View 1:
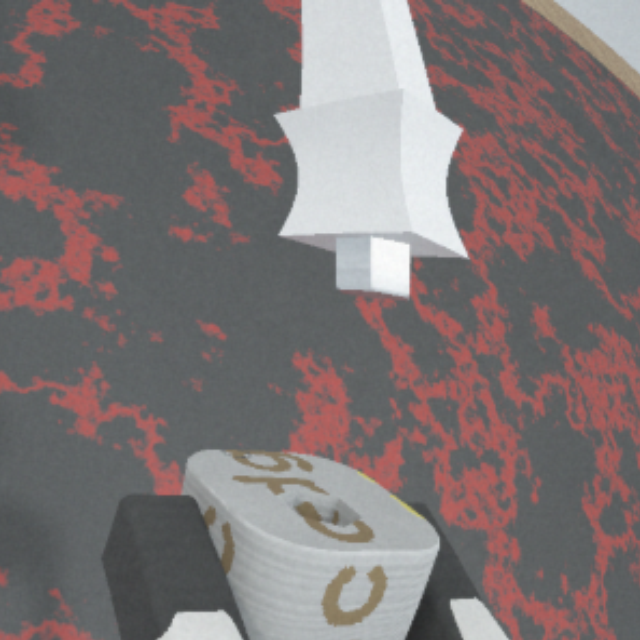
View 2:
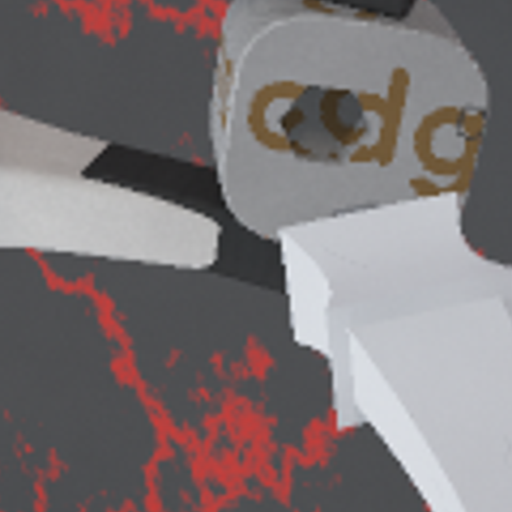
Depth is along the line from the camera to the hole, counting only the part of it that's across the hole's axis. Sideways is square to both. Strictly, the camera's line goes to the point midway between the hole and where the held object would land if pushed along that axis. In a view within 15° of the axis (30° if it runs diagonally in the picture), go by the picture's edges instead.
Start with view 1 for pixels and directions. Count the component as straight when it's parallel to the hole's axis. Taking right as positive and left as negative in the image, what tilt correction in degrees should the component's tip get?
-6.2°
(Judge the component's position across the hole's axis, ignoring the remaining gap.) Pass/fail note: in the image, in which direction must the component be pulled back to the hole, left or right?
Left
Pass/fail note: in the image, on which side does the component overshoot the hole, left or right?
Right
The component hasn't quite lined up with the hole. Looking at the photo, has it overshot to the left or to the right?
It has overshot to the right.
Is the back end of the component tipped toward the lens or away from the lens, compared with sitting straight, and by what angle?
Away from the lens, 7.2°
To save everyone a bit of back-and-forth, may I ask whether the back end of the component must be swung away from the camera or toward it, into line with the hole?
Toward
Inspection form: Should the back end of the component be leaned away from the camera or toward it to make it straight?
The back end should be leaned 7.2° toward the camera.
